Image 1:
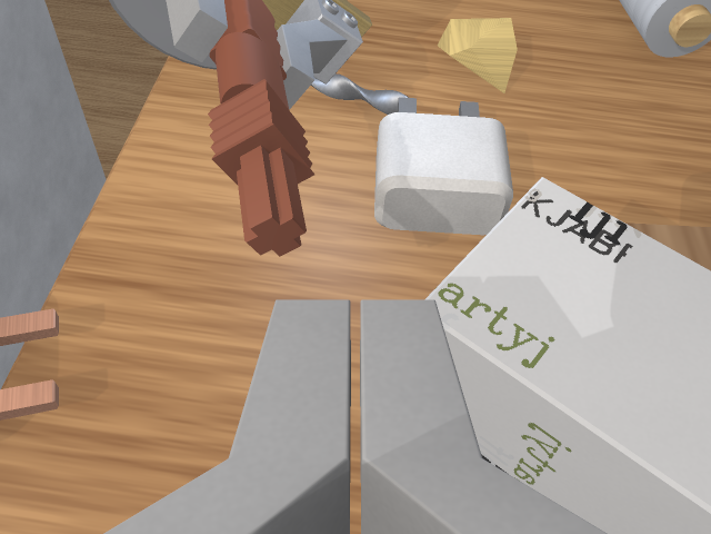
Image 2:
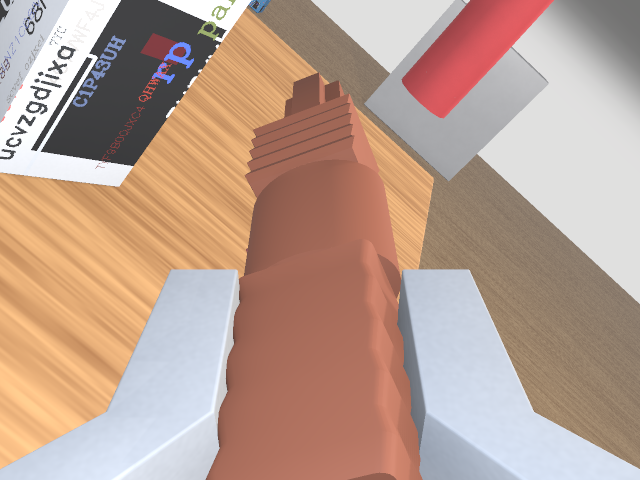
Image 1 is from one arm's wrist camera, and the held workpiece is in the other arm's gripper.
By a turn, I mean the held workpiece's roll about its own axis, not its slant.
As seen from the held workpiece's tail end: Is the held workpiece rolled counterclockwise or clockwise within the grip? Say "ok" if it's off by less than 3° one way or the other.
Counterclockwise
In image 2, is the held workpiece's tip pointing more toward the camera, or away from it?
Away
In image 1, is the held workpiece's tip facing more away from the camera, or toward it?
Toward
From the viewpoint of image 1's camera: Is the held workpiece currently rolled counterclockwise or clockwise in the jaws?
Clockwise
